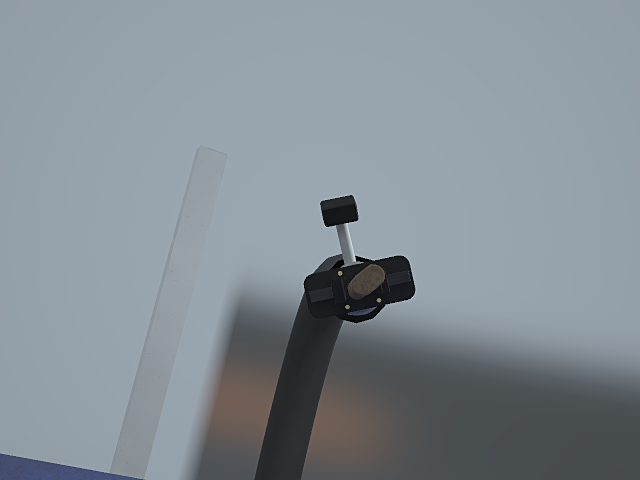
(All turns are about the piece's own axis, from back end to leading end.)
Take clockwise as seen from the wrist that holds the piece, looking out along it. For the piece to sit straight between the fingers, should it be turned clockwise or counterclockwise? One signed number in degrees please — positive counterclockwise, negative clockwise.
26
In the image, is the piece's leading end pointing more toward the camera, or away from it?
Toward
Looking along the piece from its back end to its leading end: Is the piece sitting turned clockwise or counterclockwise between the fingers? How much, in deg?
Clockwise, 26°
